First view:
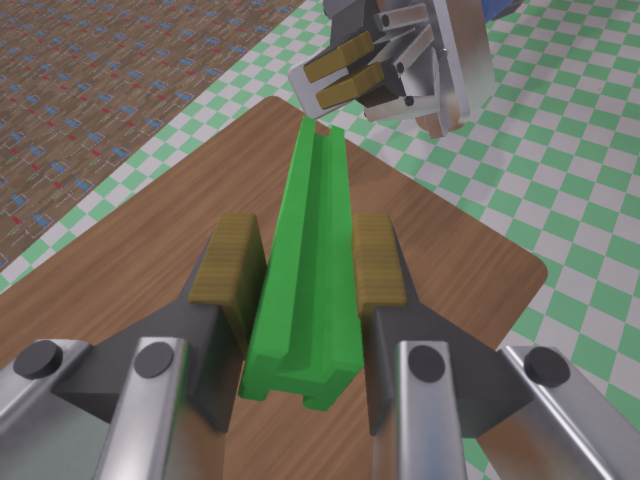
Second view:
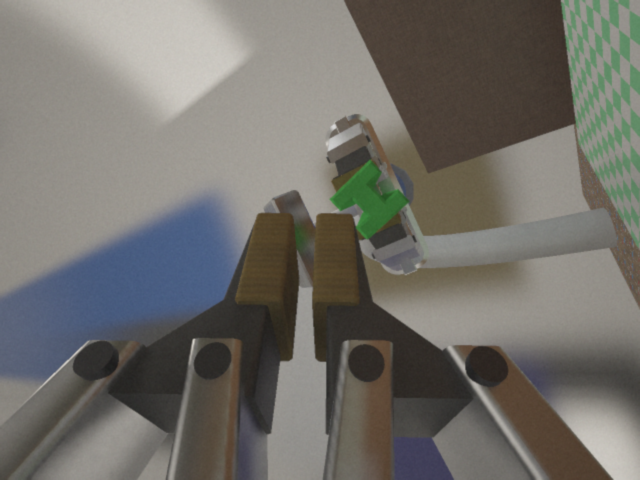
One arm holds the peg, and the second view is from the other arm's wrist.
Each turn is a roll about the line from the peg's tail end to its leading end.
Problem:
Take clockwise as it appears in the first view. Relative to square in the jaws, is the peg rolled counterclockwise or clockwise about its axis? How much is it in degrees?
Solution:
18° clockwise
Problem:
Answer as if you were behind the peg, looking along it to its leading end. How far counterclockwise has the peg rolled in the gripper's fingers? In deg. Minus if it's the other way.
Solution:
-18
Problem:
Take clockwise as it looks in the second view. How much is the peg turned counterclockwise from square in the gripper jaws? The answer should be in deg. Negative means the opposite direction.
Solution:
18
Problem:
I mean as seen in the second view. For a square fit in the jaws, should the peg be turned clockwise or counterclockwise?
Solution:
clockwise
